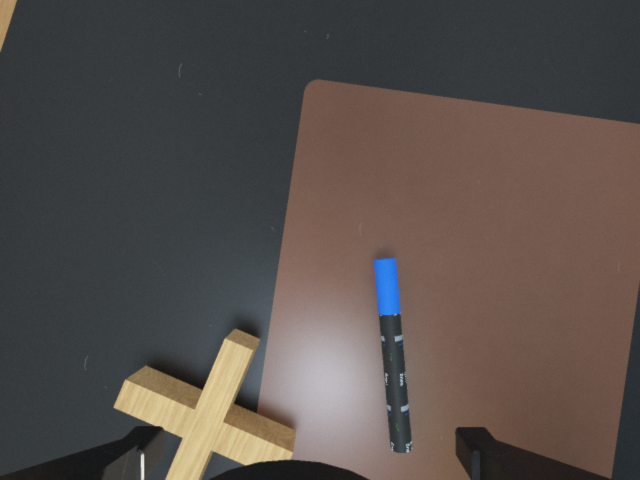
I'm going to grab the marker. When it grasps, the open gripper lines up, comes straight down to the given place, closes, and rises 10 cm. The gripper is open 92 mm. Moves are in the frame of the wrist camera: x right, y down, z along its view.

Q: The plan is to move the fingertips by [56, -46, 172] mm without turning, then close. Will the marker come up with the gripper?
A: Yes
